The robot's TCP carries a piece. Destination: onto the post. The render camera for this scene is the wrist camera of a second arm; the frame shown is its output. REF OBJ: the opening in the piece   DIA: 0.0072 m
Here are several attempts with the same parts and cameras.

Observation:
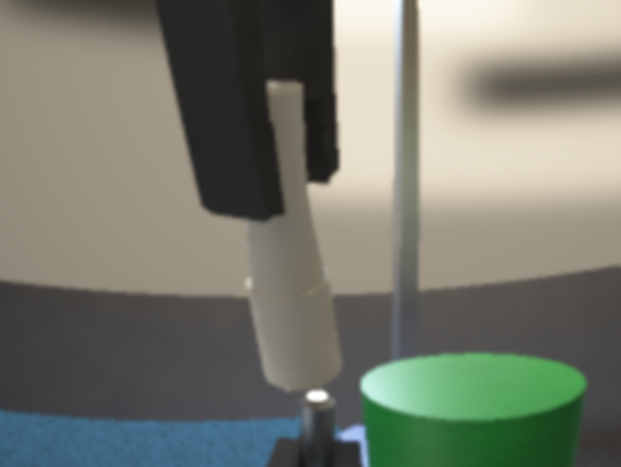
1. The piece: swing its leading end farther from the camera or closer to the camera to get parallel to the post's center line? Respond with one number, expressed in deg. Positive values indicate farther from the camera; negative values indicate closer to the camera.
-13
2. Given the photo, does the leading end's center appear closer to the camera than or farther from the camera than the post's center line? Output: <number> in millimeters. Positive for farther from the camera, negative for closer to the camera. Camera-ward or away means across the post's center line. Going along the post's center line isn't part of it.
-3.9
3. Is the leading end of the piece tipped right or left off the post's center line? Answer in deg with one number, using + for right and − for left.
7

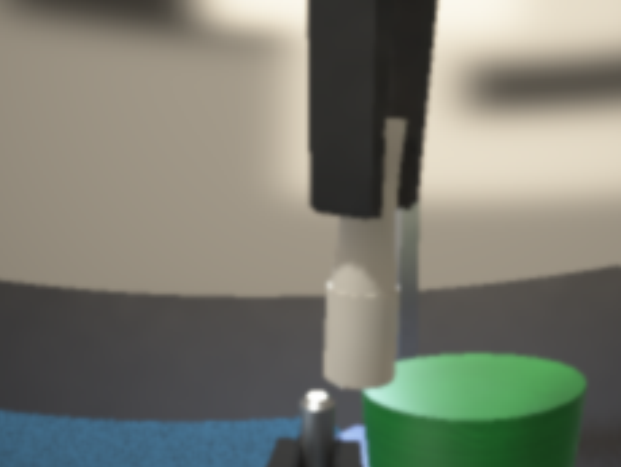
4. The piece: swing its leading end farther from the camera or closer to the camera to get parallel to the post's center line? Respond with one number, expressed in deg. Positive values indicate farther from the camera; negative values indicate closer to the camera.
0
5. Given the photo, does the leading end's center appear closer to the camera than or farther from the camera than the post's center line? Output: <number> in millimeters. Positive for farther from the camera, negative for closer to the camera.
6.0
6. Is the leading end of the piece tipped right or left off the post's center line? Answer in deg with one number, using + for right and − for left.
-3

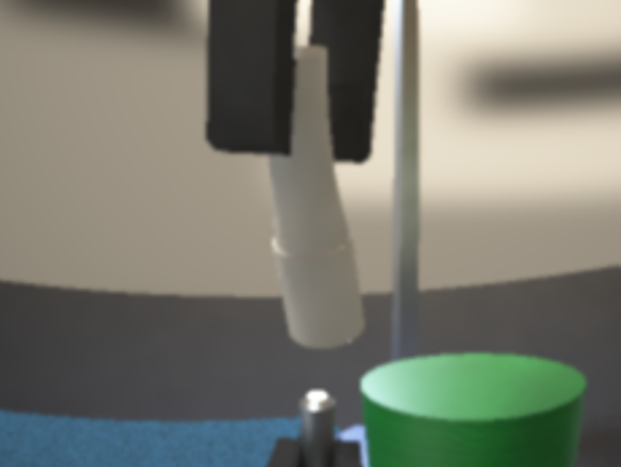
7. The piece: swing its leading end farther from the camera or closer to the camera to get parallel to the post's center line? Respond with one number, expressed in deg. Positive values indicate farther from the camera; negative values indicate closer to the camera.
-16
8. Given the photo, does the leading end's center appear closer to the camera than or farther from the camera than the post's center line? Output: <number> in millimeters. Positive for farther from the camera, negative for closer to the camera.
0.8
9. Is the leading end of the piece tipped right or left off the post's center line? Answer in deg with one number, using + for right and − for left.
7

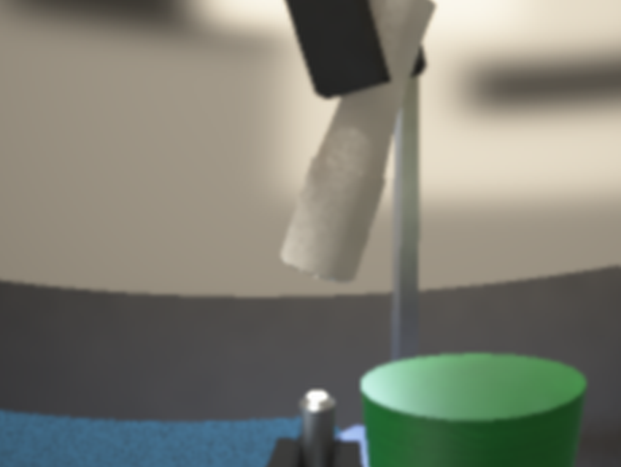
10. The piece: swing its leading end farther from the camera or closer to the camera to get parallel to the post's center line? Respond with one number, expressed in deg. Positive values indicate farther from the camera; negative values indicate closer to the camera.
1
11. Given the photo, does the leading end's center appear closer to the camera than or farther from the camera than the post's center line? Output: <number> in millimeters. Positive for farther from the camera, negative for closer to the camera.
-2.0
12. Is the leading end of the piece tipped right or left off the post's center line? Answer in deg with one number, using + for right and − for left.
-17

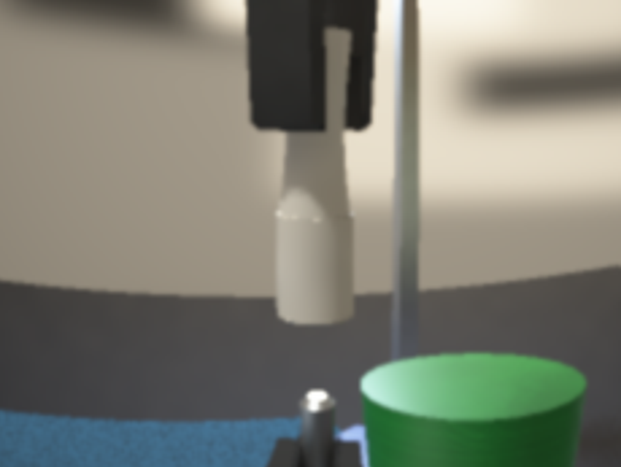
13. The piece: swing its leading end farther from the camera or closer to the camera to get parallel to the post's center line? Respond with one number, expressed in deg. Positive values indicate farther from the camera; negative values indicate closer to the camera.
0
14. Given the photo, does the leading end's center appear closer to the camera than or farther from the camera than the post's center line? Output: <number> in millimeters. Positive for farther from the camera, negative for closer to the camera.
0.0
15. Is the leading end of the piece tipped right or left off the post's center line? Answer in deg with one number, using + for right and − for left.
0

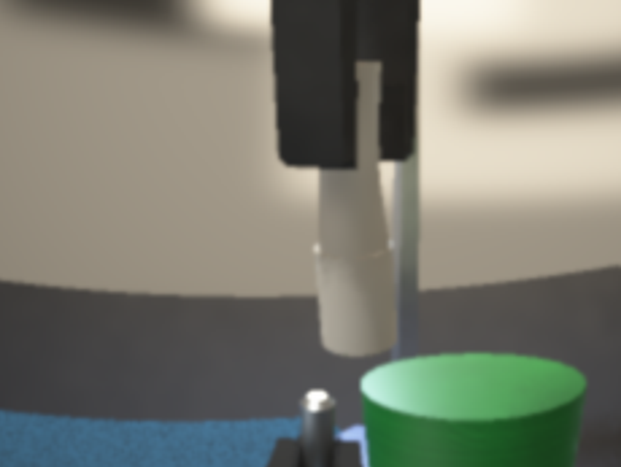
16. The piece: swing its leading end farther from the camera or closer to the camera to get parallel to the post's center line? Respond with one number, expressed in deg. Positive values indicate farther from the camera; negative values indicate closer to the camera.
-6
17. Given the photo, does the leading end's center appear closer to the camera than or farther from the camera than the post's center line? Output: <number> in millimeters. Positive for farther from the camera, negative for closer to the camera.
0.7
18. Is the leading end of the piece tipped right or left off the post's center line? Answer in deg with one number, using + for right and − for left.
3

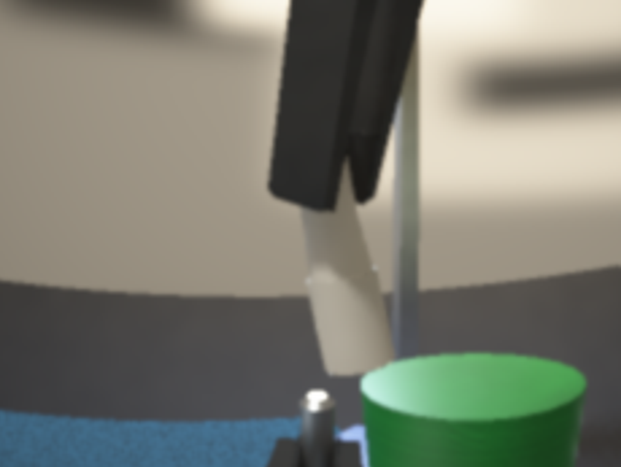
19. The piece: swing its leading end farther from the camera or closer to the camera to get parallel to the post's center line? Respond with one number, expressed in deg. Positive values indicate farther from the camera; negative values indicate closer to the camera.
4
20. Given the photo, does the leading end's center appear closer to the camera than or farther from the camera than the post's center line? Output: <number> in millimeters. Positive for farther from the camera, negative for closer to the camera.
7.1
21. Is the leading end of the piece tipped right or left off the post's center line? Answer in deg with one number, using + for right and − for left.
11

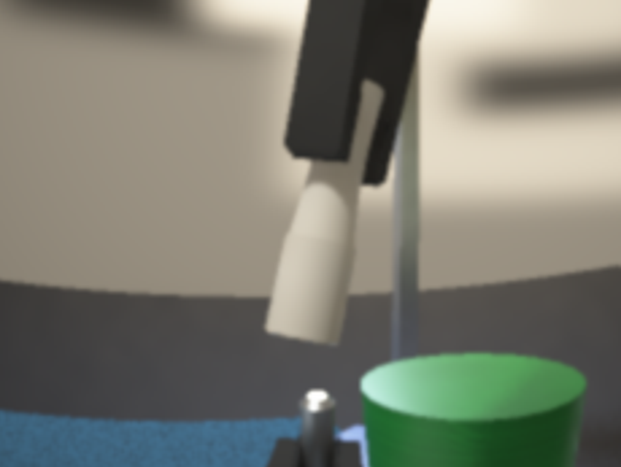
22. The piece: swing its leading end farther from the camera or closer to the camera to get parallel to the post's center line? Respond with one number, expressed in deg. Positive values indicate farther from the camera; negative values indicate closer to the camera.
18
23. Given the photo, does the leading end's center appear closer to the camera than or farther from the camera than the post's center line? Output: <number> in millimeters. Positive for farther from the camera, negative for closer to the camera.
2.1
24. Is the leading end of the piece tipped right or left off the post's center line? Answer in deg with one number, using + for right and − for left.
-12
